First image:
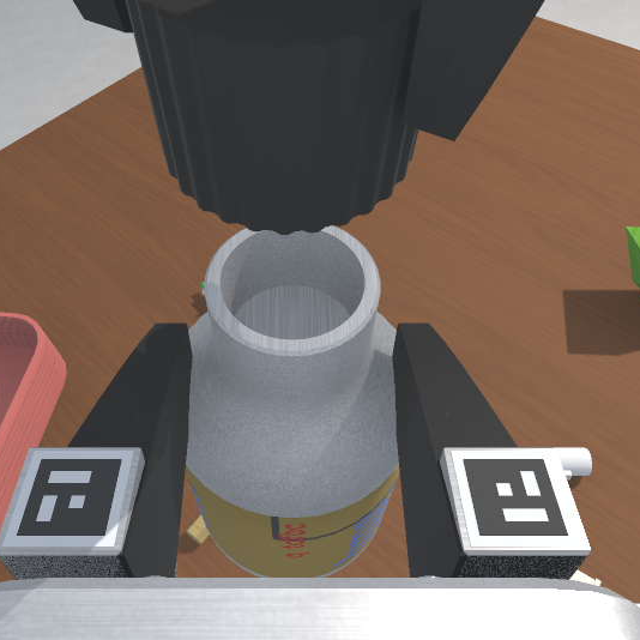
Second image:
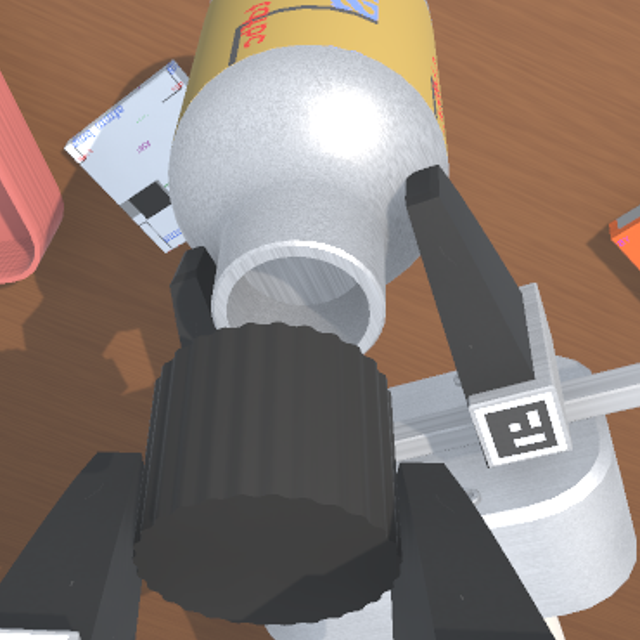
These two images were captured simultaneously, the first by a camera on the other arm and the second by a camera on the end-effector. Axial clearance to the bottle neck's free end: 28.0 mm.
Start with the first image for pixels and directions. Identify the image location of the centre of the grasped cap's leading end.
[288, 134]

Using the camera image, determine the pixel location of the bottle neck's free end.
[292, 279]

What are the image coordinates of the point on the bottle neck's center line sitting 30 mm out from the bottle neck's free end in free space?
[292, 149]

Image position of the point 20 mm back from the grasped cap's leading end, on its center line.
[287, 13]

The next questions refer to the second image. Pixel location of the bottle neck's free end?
[297, 315]

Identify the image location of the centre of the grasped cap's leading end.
[272, 404]

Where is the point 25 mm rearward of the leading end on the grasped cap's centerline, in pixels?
[267, 539]

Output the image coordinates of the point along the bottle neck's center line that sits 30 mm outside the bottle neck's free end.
[289, 435]

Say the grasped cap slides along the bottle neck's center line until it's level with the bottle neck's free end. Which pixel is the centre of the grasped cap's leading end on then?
[282, 293]

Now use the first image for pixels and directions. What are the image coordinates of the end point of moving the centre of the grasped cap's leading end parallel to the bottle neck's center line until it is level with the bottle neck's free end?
[289, 255]

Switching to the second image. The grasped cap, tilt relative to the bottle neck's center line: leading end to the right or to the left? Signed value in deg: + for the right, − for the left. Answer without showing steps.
-2

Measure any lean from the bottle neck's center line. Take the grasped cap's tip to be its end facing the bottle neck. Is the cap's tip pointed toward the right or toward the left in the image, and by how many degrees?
Toward the left, 2°

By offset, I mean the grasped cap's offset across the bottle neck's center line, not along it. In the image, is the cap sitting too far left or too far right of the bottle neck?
Left

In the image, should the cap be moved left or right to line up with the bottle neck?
Right

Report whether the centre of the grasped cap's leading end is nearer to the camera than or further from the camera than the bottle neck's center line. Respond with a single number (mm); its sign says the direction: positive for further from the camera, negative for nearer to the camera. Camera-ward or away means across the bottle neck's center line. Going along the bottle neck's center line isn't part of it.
-4.9

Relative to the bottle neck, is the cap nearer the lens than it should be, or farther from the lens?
Nearer

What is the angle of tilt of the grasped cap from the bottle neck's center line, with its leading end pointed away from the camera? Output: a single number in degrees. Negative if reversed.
-5

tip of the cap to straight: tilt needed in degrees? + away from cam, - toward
+5°
